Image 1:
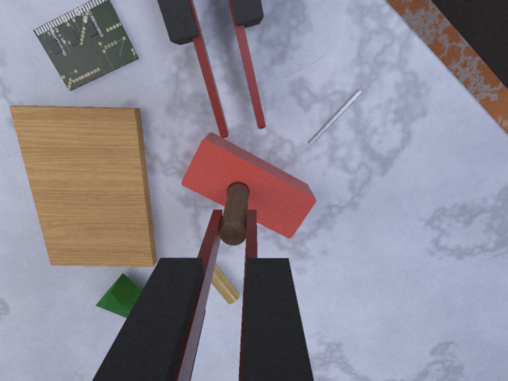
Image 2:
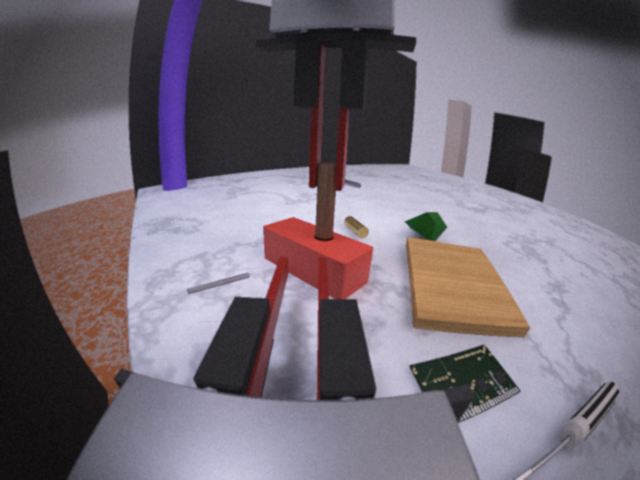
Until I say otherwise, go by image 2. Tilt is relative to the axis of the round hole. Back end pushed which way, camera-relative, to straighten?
Toward the camera.
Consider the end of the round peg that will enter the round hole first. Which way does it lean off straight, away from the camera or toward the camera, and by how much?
Toward the camera, 1.7°
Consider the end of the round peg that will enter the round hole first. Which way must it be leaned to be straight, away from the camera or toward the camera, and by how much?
Away from the camera, 1.7°
